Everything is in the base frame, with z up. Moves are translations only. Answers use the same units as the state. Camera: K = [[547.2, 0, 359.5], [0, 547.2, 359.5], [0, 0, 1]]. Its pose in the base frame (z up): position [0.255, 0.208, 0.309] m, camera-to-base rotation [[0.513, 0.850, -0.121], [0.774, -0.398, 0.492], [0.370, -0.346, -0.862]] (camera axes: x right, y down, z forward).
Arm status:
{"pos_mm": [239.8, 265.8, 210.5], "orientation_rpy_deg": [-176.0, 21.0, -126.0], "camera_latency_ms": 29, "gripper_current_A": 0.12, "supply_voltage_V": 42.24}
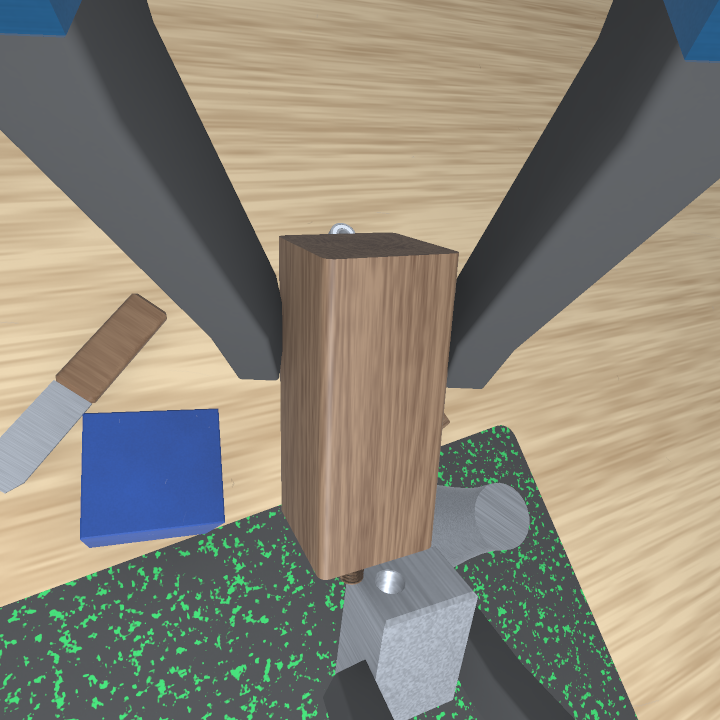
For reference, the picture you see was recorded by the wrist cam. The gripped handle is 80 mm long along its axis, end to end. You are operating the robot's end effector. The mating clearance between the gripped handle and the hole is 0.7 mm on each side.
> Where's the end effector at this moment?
[239.8, 265.8, 210.5]
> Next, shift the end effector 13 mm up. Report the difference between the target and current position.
[0.0, 0.0, 13.0]
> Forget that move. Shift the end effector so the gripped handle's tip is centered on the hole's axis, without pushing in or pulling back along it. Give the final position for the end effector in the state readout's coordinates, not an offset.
[245.3, 273.2, 213.1]
